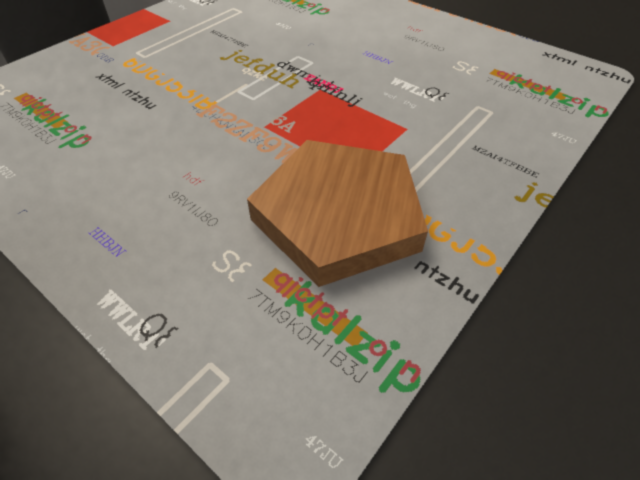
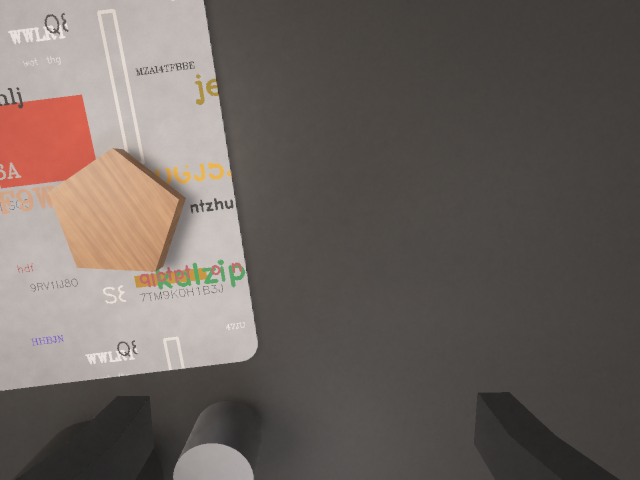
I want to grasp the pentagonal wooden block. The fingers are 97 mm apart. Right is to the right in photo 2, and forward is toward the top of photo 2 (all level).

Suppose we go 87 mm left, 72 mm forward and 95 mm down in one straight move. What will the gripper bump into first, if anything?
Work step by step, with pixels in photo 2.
Path of the gripper's tip: (314, 420) to (139, 175)
Height above the table: 129 mm to 33 mm
Nothing is in the way.
Answer: Nothing
